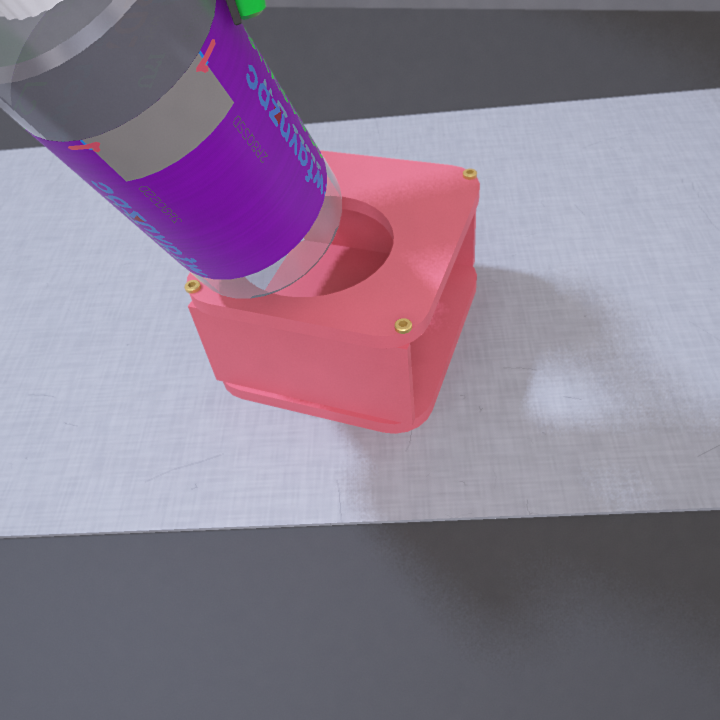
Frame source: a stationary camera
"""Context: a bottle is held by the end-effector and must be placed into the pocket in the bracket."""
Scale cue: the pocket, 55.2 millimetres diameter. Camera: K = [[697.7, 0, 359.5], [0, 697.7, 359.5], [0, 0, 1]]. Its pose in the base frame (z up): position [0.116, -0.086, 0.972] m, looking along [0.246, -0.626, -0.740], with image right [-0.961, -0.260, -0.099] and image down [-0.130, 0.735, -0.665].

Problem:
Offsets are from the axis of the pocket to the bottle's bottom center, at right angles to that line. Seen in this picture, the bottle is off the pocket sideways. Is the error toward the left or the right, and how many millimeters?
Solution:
Toward the left, 14.7 mm

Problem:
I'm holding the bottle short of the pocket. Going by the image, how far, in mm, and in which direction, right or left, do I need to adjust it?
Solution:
14.7 mm, right

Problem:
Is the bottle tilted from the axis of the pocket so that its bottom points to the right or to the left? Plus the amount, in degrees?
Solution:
Right, 17.5°

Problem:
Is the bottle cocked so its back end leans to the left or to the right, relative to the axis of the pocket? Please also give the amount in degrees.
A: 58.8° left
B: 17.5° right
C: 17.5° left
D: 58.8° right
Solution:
C

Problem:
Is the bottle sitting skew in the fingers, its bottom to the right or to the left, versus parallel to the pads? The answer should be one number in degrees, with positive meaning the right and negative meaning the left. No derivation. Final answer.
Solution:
11.5

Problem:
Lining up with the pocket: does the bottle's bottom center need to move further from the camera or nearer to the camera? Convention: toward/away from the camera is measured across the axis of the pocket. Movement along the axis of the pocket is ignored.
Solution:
Further

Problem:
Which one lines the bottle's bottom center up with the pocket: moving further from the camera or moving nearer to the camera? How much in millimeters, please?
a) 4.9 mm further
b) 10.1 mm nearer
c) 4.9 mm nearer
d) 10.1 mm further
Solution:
d

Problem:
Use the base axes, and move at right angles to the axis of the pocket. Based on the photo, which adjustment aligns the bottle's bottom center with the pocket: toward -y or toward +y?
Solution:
-y

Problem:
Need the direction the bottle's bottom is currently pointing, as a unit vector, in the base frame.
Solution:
[-0.16, -0.36, -0.92]

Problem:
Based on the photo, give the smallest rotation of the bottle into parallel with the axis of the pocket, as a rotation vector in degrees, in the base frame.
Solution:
[21, -9, 0]

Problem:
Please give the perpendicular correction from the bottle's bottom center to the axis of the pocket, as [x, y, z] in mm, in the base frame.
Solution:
[-8.7, -15.6, 0.0]

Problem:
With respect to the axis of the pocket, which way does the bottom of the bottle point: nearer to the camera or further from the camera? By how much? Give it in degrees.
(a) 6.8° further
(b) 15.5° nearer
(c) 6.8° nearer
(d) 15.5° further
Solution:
d
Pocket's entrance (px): (314, 242)
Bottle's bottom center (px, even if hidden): (265, 225)
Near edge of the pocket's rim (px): (327, 294)
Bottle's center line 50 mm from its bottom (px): (176, 120)
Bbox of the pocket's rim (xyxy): [236, 195, 393, 296]
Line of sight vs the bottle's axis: 42.9°

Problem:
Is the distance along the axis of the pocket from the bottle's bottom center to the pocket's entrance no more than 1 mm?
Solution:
No
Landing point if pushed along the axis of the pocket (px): (276, 269)
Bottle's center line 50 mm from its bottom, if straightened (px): (227, 71)
